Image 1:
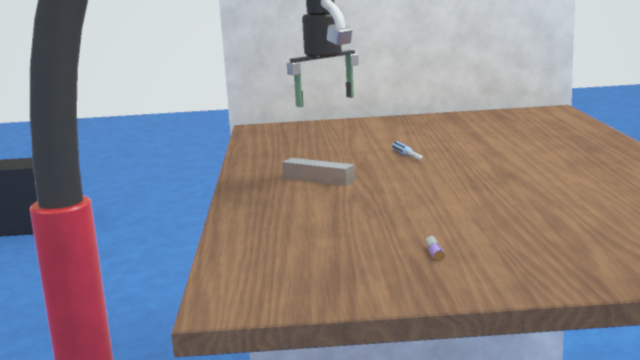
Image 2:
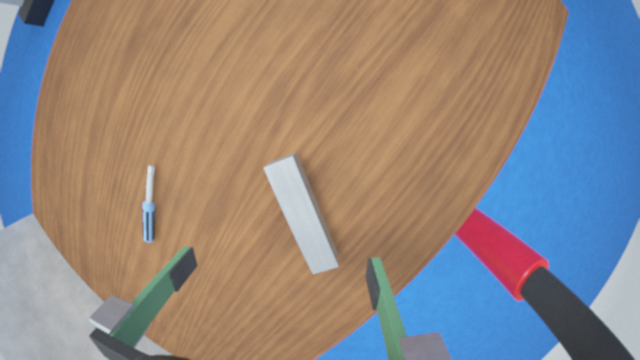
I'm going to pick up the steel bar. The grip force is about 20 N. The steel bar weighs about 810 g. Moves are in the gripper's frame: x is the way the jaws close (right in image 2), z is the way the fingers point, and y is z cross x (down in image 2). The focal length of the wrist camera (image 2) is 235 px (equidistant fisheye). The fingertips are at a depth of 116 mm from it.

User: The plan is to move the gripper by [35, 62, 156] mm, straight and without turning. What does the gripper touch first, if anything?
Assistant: The table
